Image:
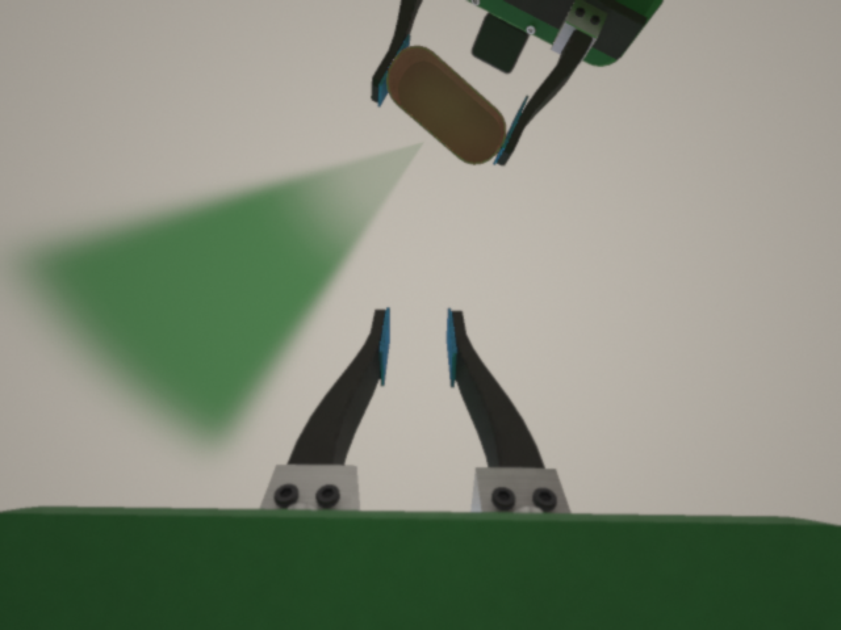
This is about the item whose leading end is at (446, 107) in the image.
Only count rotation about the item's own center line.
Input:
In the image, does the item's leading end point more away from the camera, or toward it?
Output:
Toward
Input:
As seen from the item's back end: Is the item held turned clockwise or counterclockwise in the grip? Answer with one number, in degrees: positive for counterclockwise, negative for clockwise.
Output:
13
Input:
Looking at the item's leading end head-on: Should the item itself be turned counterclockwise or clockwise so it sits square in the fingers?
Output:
Counterclockwise
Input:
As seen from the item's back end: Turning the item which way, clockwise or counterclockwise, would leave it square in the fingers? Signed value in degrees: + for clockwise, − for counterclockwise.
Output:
13
